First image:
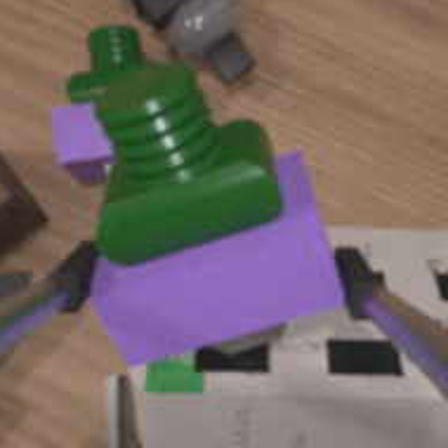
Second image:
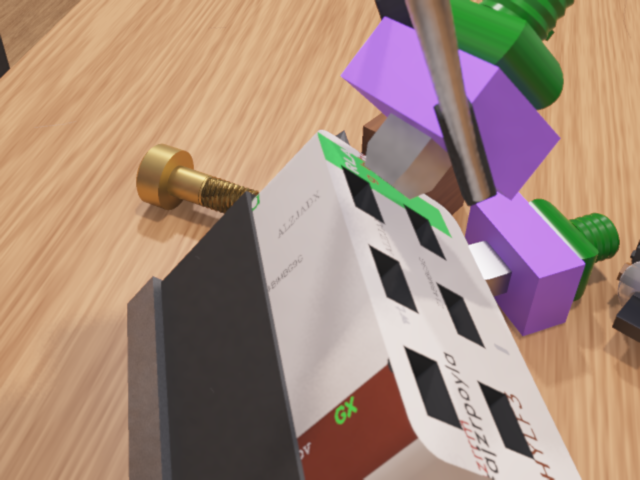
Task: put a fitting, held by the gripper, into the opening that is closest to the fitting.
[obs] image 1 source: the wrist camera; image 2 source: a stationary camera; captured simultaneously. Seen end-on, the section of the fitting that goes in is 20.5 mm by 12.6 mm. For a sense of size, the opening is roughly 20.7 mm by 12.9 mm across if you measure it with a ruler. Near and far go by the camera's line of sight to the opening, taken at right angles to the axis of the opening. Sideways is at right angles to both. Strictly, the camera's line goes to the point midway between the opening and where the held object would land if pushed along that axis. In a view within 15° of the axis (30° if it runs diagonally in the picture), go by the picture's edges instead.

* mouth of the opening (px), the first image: [232, 354]
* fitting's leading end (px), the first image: [253, 334]
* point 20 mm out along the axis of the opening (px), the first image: [233, 304]
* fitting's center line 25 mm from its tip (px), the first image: [222, 264]
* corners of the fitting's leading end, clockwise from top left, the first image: [227, 330], [278, 315], [282, 338], [228, 353]
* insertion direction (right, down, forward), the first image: [-0.04, 0.73, 0.68]
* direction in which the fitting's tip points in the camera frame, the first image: [0.31, 0.75, 0.59]
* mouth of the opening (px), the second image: [362, 194]
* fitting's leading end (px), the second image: [386, 182]
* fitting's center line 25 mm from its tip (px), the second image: [440, 113]
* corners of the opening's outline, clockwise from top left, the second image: [340, 164], [369, 182], [385, 225], [355, 206]
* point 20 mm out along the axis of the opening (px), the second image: [408, 149]
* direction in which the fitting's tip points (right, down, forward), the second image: [-0.61, 0.79, 0.10]
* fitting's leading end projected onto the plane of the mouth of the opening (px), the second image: [364, 204]
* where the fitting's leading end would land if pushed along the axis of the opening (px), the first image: [252, 357]

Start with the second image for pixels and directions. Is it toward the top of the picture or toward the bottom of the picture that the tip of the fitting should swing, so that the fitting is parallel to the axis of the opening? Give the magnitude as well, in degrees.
8.4 degrees up

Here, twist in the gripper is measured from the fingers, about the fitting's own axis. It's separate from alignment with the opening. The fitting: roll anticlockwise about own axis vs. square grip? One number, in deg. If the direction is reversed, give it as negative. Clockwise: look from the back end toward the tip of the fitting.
4.8

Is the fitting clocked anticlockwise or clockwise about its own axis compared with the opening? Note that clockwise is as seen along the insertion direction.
anticlockwise

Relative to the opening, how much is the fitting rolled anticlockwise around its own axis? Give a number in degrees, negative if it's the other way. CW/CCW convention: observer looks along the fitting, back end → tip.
5.6

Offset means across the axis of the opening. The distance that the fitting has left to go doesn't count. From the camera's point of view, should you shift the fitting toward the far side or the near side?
The far side

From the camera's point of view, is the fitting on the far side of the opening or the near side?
The near side

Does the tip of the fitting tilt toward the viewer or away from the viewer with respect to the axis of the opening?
toward

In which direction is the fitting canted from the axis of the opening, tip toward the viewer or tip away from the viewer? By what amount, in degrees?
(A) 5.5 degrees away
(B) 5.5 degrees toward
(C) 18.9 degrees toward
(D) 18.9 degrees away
C
